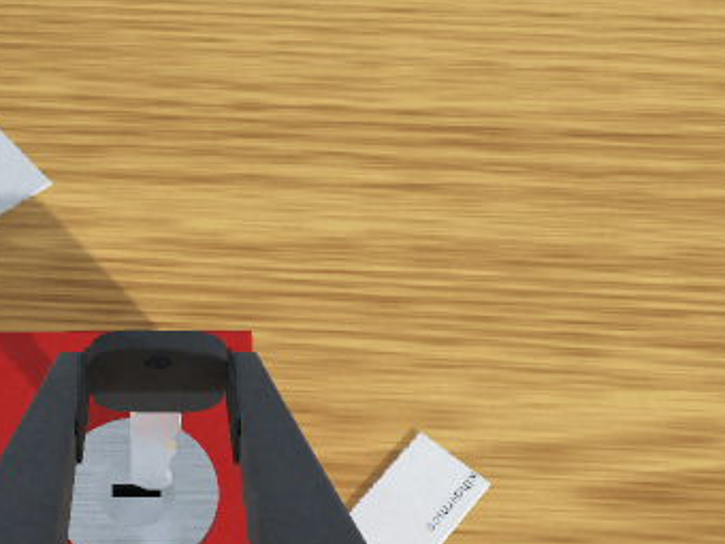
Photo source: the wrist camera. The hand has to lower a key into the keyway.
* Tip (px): (154, 484)
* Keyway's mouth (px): (136, 491)
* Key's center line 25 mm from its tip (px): (156, 427)
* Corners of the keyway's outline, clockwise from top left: (112, 484), (160, 484), (160, 497), (111, 497)
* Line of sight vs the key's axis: 22.2°
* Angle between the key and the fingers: 56.1°
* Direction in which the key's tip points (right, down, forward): [-0.01, 0.49, 0.87]
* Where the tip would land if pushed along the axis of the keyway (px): (154, 487)
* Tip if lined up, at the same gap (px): (136, 488)
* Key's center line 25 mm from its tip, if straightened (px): (154, 423)
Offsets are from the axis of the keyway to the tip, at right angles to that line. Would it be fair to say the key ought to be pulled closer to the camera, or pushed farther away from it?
pulled
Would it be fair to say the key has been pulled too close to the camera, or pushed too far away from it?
pushed
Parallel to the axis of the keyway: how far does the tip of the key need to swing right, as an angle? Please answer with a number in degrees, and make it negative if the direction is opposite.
0.7
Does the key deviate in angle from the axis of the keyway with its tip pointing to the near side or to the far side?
Far side
